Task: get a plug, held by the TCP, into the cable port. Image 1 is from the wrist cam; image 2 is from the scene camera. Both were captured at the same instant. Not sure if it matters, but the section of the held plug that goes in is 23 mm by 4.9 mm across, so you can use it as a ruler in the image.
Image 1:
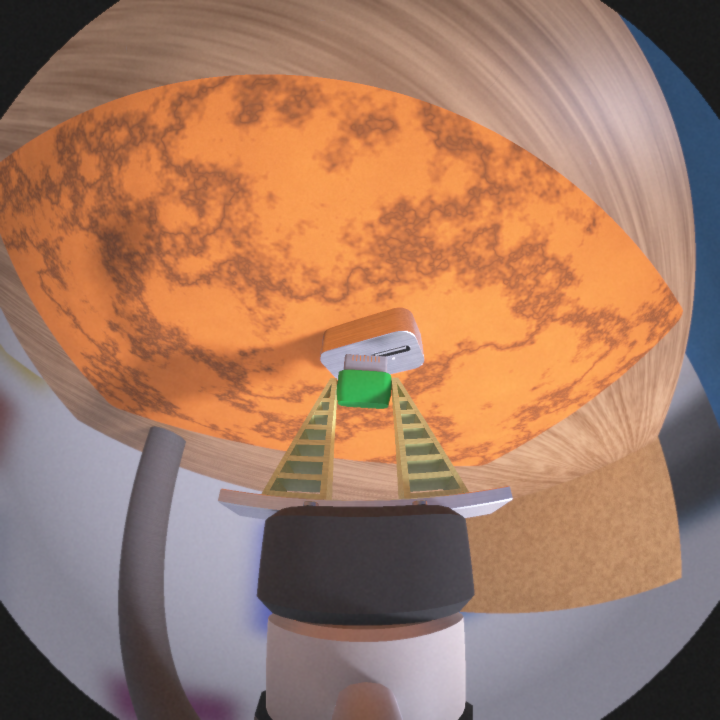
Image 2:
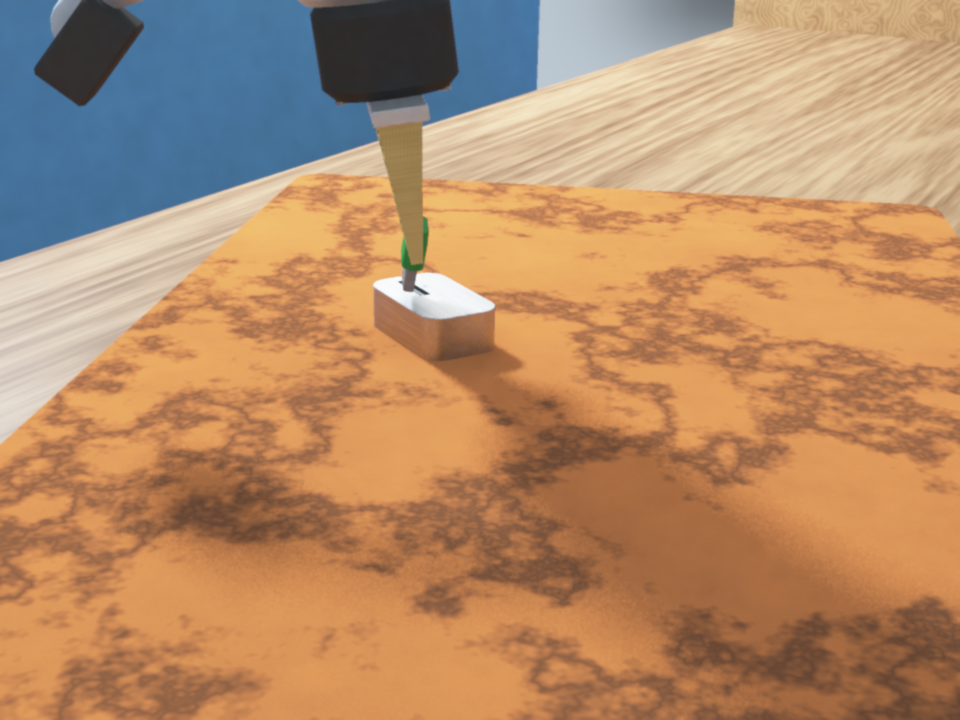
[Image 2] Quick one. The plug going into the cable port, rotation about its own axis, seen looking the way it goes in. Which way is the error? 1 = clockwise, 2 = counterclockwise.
1
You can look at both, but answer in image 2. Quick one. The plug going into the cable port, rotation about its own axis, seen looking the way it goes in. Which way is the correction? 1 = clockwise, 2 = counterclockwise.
2
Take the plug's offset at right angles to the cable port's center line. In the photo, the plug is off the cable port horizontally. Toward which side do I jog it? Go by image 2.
The right side
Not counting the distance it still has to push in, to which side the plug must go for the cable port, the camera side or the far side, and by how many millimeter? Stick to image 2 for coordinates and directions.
To the far side, 14.0 mm.
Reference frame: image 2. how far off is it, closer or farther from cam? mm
closer, 14.0 mm
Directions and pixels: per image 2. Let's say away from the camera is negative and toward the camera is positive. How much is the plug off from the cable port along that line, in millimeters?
+14.0 mm
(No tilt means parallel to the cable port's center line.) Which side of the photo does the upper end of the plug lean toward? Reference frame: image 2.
The right.
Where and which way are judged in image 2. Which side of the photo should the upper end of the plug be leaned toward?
The left.
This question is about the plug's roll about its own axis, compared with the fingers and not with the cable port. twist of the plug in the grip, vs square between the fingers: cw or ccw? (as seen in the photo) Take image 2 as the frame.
cw
